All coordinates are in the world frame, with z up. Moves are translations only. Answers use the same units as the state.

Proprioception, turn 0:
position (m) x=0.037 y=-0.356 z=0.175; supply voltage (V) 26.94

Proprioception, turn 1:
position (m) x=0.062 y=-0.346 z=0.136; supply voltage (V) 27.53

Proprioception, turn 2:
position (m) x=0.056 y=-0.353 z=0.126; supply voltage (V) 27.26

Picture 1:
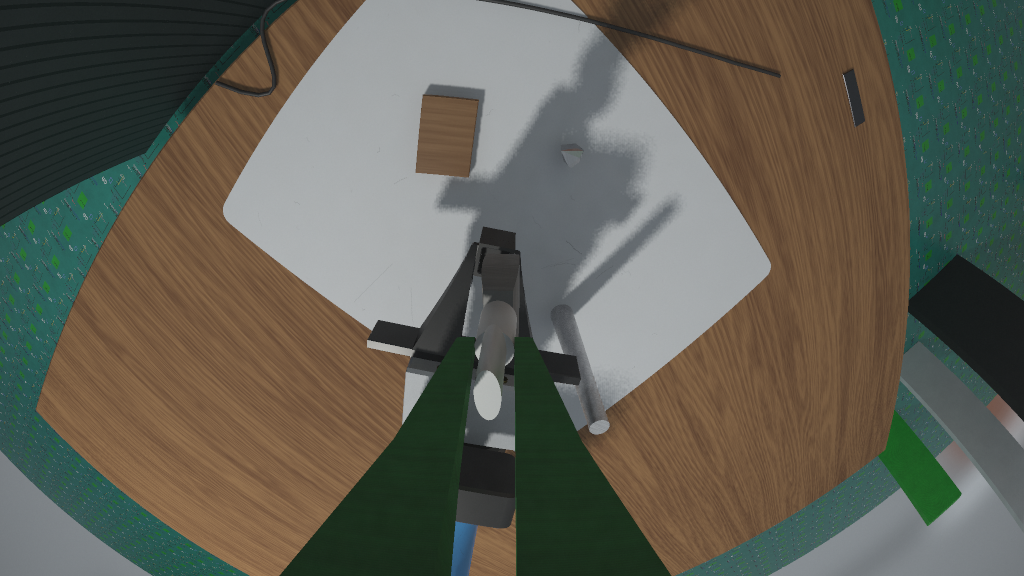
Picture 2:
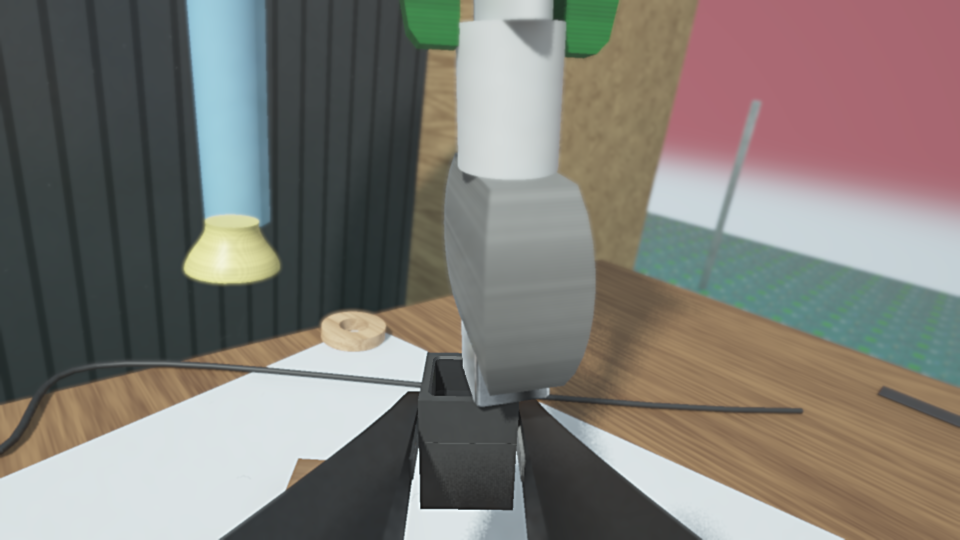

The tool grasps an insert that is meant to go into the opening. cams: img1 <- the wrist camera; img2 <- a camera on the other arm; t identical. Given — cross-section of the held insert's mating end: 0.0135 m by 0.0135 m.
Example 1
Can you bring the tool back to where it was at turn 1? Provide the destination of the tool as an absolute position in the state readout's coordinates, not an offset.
x=0.062 y=-0.346 z=0.136
